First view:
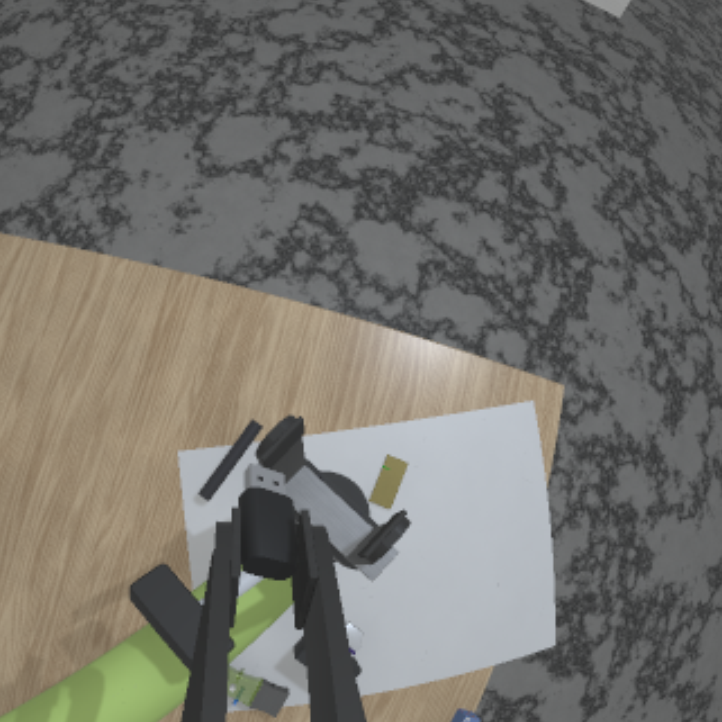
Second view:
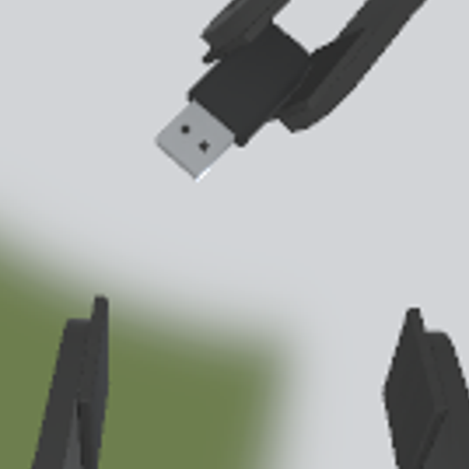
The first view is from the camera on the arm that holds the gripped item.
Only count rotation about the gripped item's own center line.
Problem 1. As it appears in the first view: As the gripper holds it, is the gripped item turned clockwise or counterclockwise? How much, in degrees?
clockwise, 22°
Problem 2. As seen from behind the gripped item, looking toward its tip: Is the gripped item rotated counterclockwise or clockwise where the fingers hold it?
clockwise
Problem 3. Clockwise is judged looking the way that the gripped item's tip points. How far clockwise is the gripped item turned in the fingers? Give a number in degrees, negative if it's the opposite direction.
22
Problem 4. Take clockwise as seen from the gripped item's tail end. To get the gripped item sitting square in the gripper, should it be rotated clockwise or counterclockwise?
counterclockwise
